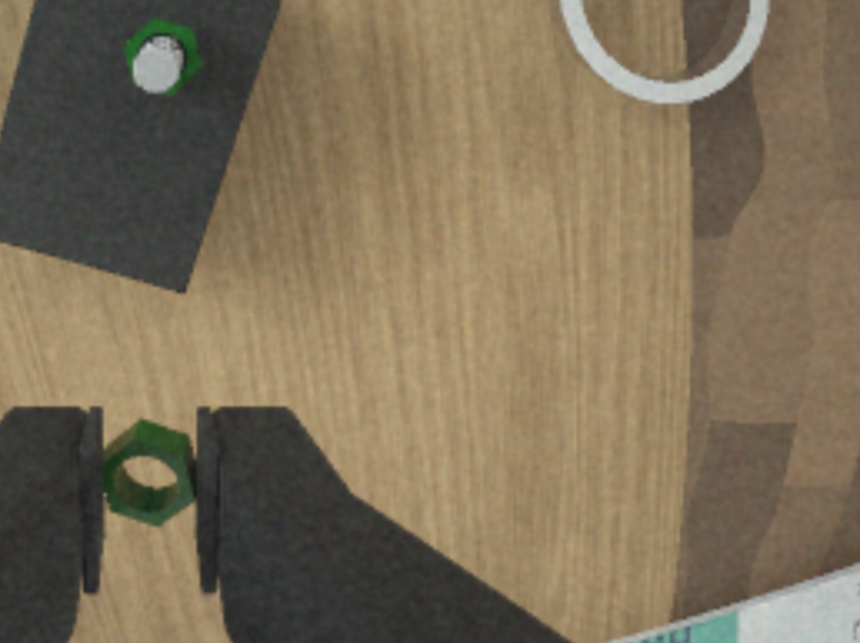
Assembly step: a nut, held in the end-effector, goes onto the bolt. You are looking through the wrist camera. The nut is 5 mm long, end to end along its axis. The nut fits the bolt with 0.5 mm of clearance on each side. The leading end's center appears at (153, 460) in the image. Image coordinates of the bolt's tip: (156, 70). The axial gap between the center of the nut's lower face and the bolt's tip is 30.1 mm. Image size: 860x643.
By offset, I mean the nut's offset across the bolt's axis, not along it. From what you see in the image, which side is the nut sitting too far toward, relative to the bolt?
The right
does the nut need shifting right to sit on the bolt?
no
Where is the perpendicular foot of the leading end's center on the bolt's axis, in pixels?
(138, 107)
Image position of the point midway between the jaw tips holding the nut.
(150, 471)
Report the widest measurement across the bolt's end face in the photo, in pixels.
46
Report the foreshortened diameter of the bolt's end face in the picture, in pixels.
45
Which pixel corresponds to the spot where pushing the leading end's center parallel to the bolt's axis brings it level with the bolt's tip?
(166, 354)
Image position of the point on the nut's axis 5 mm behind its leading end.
(145, 484)
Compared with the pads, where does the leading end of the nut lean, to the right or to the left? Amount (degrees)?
10° right
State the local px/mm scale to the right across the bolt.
8.1
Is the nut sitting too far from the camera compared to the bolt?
Yes
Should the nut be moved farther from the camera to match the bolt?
No
